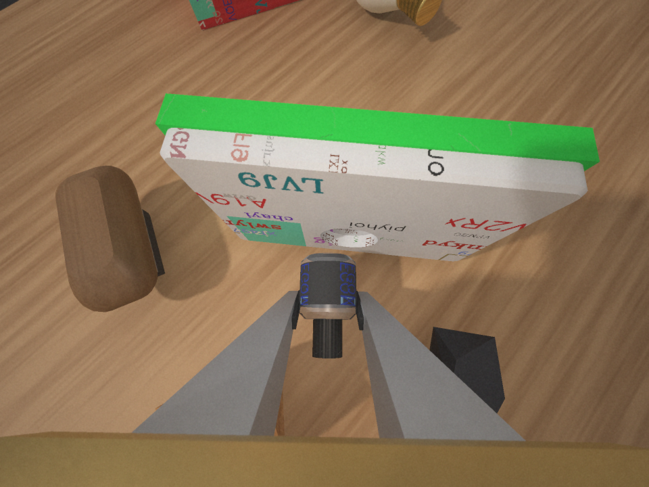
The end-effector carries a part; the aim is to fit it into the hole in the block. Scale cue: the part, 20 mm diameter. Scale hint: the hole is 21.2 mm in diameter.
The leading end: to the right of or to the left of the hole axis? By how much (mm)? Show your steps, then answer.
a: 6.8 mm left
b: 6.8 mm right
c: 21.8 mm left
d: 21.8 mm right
Leading end at (328, 258), hole at (348, 238)
Gap along the axis ≈ 7.7 mm
Pushed straight in, it lands at (330, 238)
Its miss has a component of 18.3 px to the left
Scale that way ≈ 2.69 px/mm
Offset = 18.3 / 2.69 = 6.8 mm
Answer: a

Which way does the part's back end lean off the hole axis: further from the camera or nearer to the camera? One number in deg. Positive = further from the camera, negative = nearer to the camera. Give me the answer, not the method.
0

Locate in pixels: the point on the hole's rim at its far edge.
(347, 246)

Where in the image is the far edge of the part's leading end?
(328, 262)

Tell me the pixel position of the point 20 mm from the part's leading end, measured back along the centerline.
(327, 314)

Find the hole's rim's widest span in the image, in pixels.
58

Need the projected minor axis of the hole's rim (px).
18

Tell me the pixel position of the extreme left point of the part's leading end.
(306, 257)

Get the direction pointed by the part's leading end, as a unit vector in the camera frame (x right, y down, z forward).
[0.01, -0.96, 0.29]

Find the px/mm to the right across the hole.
2.7
